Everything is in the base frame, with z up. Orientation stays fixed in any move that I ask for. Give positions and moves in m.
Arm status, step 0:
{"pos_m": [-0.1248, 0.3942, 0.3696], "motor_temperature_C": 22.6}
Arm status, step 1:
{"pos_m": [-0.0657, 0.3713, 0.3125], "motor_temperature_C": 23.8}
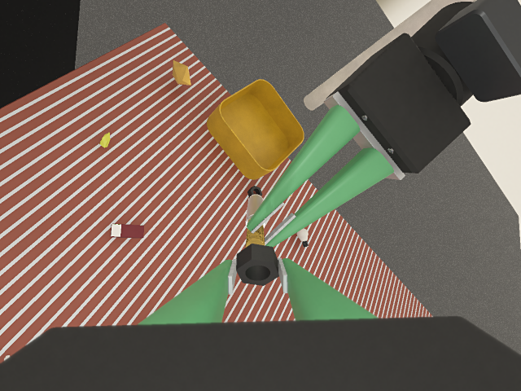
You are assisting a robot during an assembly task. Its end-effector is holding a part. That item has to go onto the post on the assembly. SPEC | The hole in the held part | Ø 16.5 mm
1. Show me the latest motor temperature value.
23.8 C

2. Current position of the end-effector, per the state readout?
[-0.0657, 0.3713, 0.3125]

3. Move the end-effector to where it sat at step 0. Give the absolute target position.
[-0.1248, 0.3942, 0.3696]
